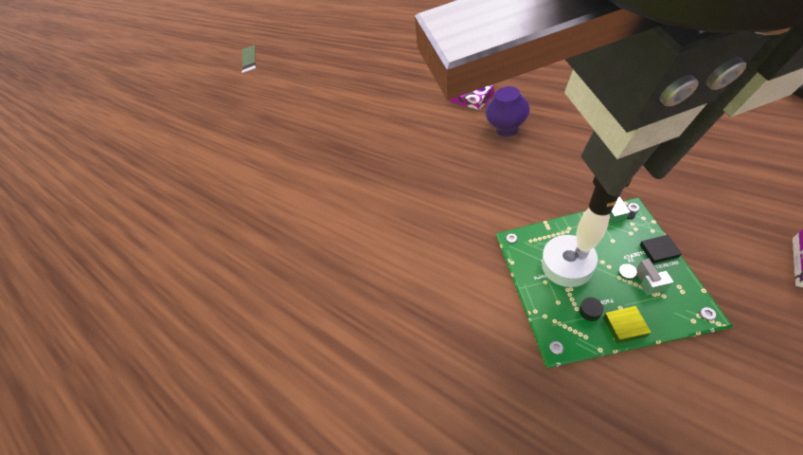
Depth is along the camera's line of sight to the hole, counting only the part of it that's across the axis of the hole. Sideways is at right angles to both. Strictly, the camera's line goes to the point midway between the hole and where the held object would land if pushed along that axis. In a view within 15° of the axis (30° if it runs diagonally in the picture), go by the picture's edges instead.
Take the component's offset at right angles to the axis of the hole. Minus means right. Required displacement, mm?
3 mm

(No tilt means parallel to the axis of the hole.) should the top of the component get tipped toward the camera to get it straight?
yes

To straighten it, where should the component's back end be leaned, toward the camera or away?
It should be leaned toward the camera.

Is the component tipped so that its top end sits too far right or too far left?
right

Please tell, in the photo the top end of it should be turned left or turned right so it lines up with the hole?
left

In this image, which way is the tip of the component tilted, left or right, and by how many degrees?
Left, 2.6 degrees
